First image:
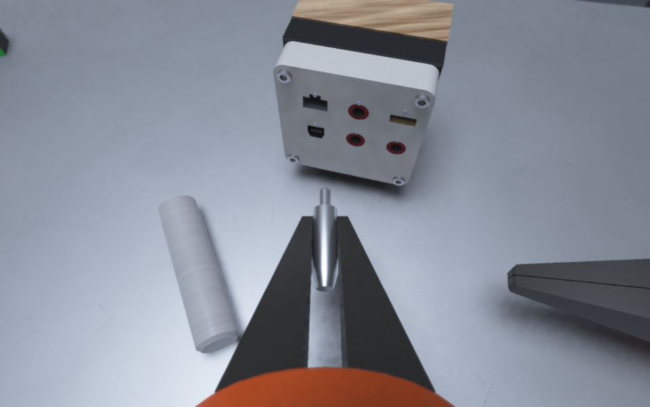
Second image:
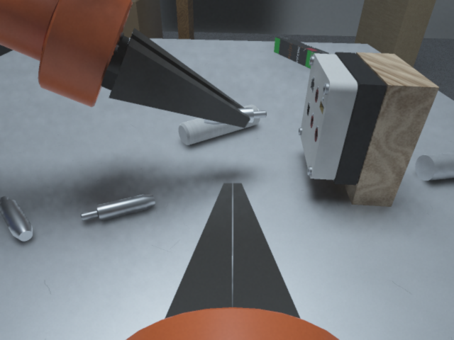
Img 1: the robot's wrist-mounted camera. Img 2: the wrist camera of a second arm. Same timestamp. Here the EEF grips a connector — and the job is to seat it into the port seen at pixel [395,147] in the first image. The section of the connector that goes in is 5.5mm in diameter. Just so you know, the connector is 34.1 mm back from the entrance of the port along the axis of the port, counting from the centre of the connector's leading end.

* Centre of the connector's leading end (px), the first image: (324, 189)
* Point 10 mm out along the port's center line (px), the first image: (392, 163)
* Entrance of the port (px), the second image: (316, 134)
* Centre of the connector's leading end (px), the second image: (266, 113)
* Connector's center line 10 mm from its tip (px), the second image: (253, 114)
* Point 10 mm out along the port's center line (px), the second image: (301, 133)
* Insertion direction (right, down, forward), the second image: [1.00, 0.06, -0.04]
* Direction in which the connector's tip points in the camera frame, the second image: [0.98, -0.10, 0.16]
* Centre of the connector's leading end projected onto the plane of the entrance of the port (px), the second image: (310, 116)
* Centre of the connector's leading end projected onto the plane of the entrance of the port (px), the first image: (341, 136)

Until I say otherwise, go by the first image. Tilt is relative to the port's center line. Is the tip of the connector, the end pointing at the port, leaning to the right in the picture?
No
